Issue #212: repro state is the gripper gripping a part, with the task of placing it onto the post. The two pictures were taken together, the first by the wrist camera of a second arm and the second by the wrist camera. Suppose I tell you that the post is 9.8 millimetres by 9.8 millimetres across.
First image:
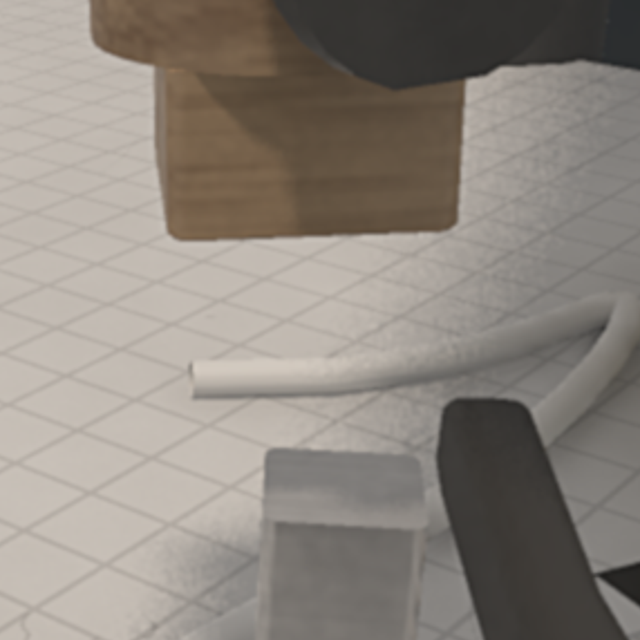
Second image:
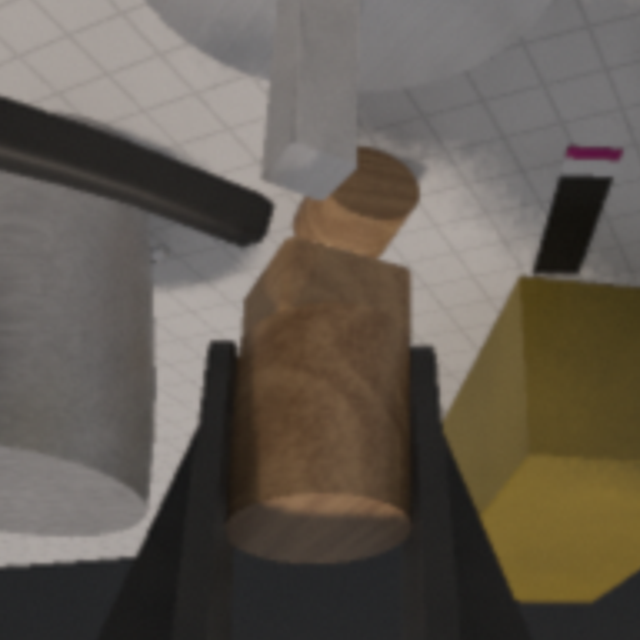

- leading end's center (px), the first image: (297, 190)
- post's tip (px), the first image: (343, 486)
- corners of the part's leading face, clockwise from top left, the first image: (154, 153), (410, 143), (462, 233), (167, 245)
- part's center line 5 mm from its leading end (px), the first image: (298, 106)
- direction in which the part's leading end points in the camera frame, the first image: [0.04, 0.90, 0.43]
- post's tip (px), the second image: (307, 172)
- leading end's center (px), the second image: (325, 284)
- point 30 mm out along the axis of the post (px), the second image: (295, 381)
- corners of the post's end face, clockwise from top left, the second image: (292, 140), (359, 165), (321, 201), (258, 179)
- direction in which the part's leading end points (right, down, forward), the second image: [0.02, -0.86, 0.51]
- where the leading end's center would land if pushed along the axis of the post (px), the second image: (331, 160)
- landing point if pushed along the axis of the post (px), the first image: (280, 473)
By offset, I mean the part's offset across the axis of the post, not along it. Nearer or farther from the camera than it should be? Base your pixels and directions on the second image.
nearer
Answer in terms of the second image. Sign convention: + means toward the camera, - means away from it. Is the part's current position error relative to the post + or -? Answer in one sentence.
The error is +.
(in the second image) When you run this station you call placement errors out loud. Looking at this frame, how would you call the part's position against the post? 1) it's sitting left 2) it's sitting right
2
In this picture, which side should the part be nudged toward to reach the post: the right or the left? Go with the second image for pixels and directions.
It should be nudged toward the left.
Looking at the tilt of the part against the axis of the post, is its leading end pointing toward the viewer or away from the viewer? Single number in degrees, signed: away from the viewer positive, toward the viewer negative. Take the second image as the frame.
2
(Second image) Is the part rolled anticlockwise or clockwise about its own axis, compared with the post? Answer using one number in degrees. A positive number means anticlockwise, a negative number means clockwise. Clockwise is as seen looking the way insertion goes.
7
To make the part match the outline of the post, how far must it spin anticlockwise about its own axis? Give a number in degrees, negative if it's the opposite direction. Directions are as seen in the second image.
-7
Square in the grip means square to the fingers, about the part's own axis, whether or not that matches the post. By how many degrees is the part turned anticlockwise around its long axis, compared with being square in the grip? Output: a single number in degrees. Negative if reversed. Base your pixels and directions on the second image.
-22
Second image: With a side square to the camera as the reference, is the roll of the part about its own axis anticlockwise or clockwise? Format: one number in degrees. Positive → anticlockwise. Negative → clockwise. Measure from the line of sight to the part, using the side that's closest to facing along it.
-22
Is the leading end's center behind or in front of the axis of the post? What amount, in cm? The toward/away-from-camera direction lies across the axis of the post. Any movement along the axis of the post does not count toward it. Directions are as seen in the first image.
behind, 0.11 cm
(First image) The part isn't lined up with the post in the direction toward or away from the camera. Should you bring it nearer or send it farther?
Nearer
